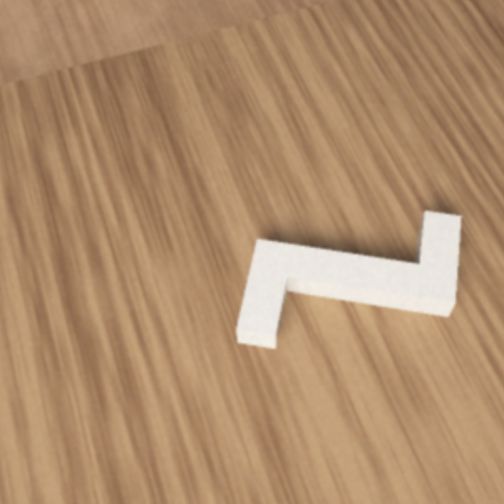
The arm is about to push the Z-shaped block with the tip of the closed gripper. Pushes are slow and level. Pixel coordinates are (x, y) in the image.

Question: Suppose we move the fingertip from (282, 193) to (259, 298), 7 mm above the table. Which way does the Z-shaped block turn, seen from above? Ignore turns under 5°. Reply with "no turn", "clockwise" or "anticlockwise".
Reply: anticlockwise
